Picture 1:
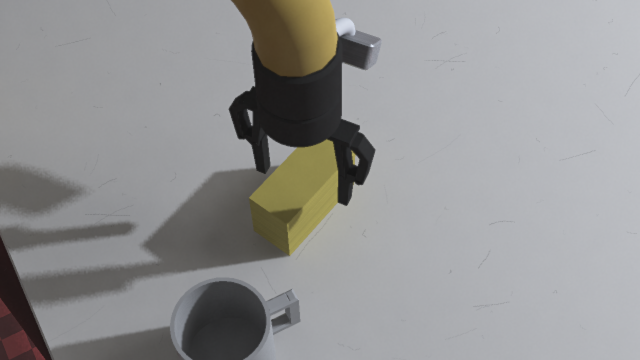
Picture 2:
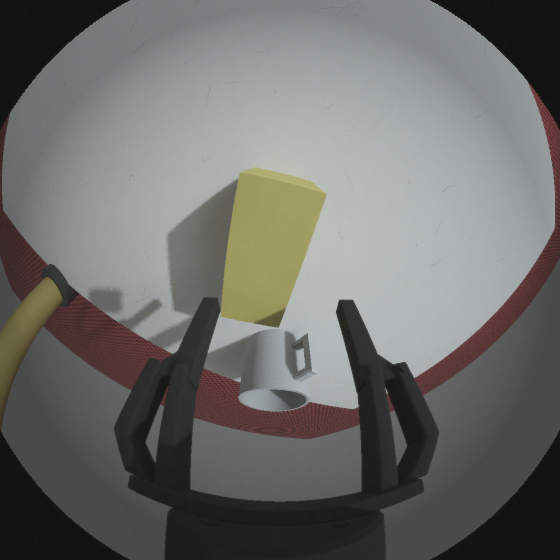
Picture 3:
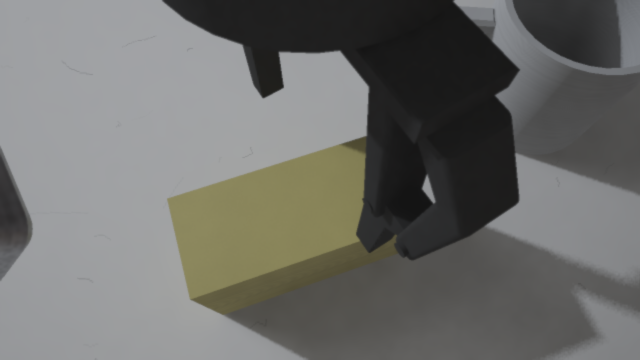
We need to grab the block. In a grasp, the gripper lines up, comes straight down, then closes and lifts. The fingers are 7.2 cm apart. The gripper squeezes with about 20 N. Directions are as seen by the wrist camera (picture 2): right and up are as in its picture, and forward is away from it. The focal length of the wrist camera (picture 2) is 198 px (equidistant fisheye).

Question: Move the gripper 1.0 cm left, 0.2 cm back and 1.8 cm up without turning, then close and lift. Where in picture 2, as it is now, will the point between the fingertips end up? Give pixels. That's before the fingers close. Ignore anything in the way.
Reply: [260, 276]

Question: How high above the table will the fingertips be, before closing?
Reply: 7.0 cm

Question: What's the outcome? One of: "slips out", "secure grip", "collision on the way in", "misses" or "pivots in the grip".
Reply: misses
